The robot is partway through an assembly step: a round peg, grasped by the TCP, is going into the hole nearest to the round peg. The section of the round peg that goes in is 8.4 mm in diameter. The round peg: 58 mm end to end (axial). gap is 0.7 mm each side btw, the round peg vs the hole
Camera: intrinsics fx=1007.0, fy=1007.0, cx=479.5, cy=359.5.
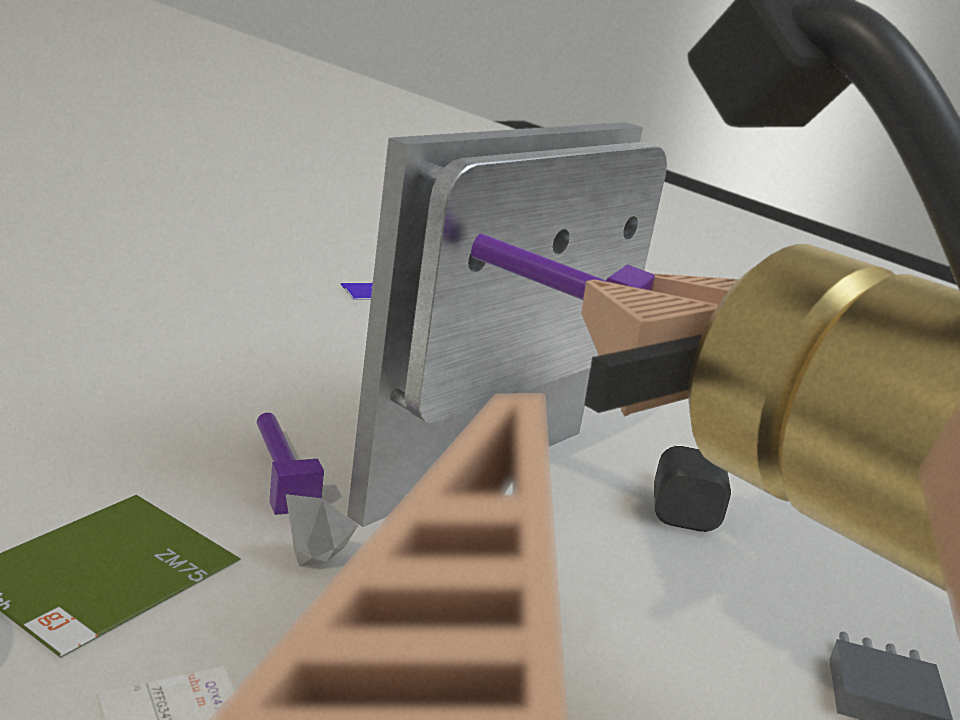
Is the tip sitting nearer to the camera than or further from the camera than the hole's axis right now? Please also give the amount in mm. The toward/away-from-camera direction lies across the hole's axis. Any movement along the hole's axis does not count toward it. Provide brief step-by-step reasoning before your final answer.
Tip at (477, 245), hole at (478, 258)
Gap along the axis ≈ 5.1 mm
Pushed straight in, it lands at (466, 240)
Its miss has a component of 17.8 px nearer to the camera
Scale that way ≈ 1.84 px/mm
Offset = 17.8 / 1.84 = 9.7 mm
Answer: Nearer, 9.7 mm
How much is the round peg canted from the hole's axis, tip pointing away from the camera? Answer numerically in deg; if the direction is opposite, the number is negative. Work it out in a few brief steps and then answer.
Tip at (477, 245)
30 mm back along its center line: (558, 276)
If it were straight, that would be at (547, 274)
The difference has a component of 14.4 px further from the camera
At about 1.75 px/mm, that's 14.4 / 1.75 = 8.2 mm
Its back end leans asin(8.2 / 30) = 16° that way, so its tip points nearer to the camera
Answer: -16
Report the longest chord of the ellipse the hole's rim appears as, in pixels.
29 px
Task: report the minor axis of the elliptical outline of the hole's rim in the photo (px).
18 px
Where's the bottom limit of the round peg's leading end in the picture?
(472, 257)
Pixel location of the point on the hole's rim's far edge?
(486, 261)
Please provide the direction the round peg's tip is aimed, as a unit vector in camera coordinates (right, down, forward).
[-0.87, -0.37, 0.33]
